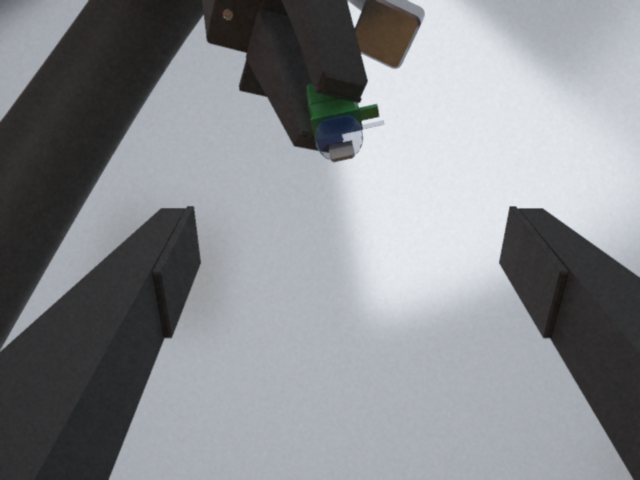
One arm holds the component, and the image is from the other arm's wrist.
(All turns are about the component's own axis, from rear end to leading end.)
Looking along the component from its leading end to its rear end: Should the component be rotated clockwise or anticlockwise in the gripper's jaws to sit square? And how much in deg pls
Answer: Clockwise, 32°
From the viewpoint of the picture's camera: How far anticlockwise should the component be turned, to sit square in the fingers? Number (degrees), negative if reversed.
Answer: -32
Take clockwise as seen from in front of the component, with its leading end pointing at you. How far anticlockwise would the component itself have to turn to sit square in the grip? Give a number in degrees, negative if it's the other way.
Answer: -32
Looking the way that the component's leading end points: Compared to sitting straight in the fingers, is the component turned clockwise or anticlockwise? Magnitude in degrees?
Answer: Clockwise, 32°
